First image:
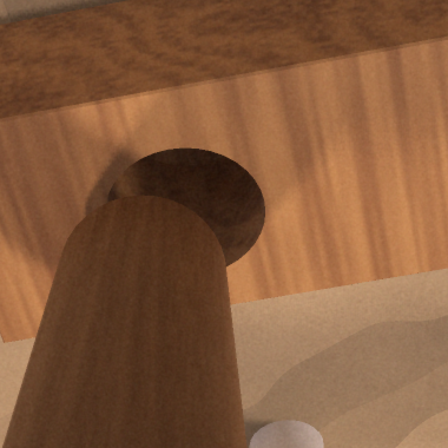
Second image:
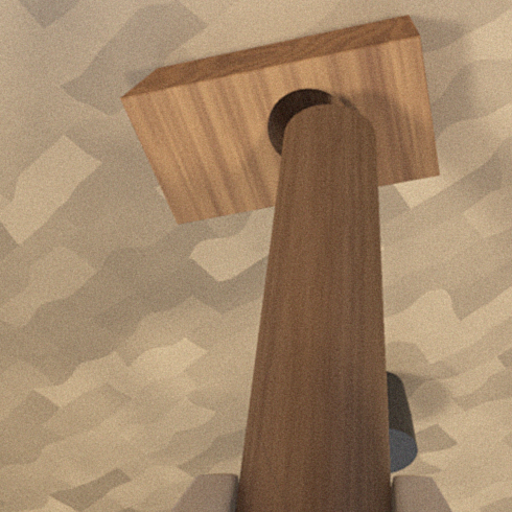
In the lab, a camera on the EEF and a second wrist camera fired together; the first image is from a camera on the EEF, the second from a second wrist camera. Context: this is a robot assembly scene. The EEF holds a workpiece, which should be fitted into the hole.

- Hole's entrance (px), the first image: (185,214)
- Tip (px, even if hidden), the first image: (143,271)
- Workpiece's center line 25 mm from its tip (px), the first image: (137,339)
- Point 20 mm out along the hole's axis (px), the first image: (185,298)
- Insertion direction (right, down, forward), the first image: [-0.02, -0.49, 0.87]
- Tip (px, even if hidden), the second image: (330,135)
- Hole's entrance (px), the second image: (310,130)
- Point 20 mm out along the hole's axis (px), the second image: (305,158)
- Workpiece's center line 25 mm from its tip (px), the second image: (327,203)
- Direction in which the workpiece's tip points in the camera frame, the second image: [-0.01, -0.76, 0.65]
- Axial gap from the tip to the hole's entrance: 11 mm
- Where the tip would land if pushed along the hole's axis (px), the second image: (331,121)
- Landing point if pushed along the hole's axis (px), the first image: (145,227)
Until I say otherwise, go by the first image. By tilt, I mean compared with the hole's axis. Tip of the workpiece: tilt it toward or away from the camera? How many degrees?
Toward, 20°
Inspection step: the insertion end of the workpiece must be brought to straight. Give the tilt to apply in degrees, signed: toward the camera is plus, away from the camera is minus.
20°
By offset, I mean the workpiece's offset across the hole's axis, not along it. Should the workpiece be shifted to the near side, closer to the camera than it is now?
Yes
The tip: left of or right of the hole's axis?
Left
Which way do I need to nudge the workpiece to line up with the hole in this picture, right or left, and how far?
Right, 6 mm
